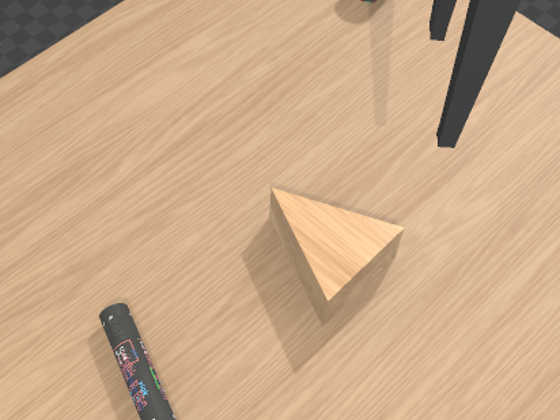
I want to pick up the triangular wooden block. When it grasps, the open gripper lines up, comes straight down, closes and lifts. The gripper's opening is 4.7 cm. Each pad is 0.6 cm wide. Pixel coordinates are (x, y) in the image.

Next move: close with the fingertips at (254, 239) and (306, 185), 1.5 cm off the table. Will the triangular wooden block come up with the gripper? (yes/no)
yes
